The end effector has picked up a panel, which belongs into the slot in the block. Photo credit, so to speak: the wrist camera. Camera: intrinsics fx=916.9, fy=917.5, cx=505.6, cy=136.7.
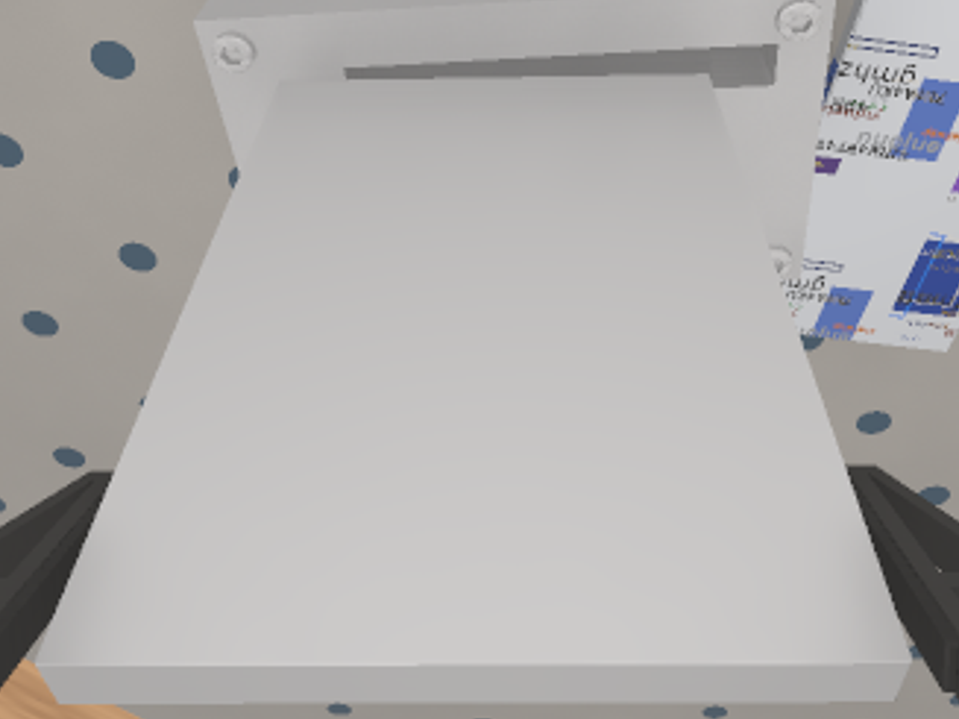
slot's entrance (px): [558, 76]
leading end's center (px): [493, 94]
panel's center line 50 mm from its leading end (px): [484, 317]
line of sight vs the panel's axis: 31 deg
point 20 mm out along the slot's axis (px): [559, 146]
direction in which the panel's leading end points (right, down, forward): [0.01, -0.56, 0.83]
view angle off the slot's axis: 30 deg
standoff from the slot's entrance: 3 mm
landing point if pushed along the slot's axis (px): [494, 85]
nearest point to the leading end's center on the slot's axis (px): [558, 85]
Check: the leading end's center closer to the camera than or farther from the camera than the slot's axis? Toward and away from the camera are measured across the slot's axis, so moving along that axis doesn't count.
farther
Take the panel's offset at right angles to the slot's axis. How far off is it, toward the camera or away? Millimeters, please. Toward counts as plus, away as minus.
-2 mm
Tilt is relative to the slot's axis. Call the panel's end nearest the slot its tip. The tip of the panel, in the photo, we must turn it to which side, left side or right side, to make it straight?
right
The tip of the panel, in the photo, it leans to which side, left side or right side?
left
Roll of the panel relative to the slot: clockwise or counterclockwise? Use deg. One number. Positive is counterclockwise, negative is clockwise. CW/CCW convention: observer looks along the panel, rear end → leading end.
-3
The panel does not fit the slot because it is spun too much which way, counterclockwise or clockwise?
clockwise
